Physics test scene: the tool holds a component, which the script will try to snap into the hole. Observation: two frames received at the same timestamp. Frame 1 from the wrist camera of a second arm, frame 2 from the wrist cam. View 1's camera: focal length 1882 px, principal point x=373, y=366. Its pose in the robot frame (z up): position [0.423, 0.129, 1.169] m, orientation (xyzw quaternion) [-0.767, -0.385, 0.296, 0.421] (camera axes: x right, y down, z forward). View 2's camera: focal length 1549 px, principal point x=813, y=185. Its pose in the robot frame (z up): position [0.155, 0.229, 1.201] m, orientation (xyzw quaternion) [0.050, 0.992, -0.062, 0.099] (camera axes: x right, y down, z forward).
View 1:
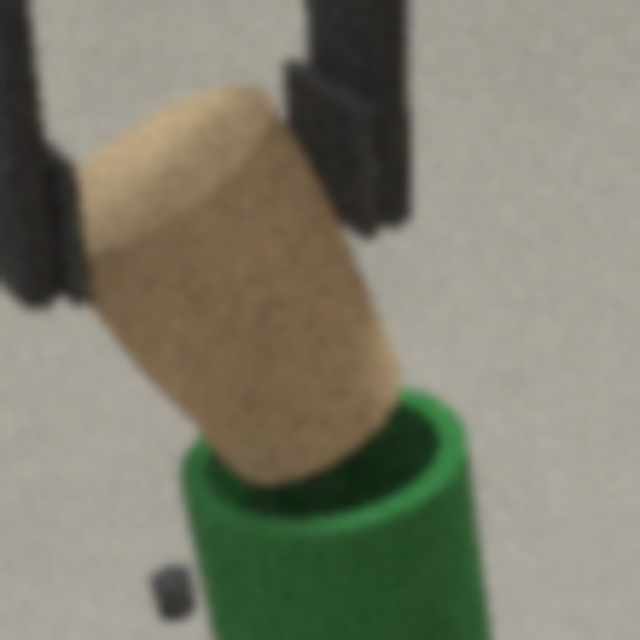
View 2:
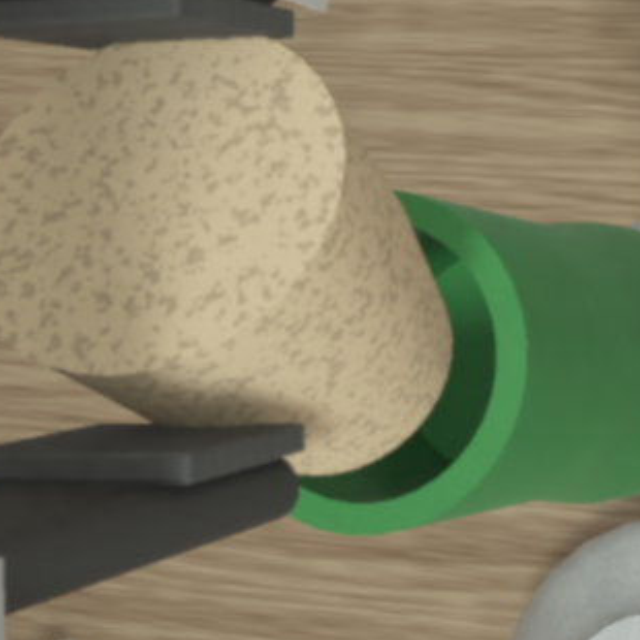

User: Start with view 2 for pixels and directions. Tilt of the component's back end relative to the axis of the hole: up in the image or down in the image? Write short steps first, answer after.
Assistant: Leading end at x=336, y=359
30 mm back along its center line: x=205, y=238
If it were straight, that would be at x=159, y=358
The difference has a component of 121.0 px up in the image
At about 11.63 px/mm, that's 121.0 / 11.63 = 10.4 mm
Its back end leans asin(10.4 / 30) = 20° that way, so its leading end points down in the image
Answer: Up

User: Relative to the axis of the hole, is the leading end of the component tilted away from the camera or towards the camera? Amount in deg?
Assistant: Away, 5°
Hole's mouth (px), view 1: x=322, y=453
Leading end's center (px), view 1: x=315, y=412
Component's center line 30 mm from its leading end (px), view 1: x=194, y=229
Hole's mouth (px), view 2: x=364, y=359
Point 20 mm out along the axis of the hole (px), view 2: x=262, y=359
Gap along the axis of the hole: 6.0 mm
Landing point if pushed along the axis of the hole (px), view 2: x=364, y=359
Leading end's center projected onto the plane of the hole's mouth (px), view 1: x=322, y=453
